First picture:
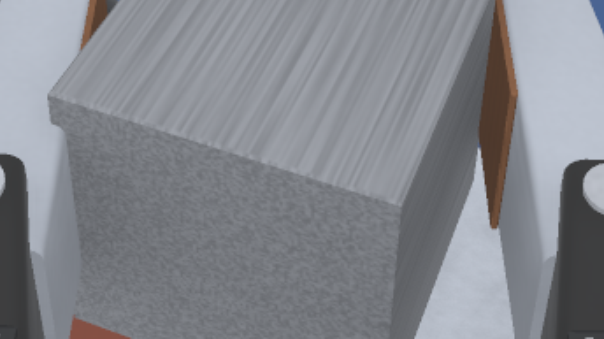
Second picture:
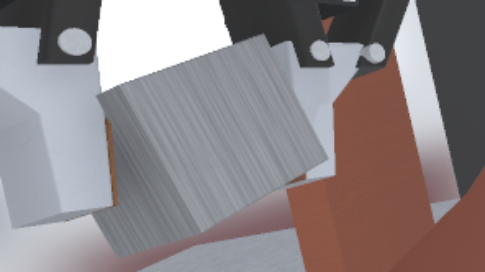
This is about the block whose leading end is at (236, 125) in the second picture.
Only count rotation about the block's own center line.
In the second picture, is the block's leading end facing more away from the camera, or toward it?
Toward
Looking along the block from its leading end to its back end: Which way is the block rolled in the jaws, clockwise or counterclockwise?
Counterclockwise
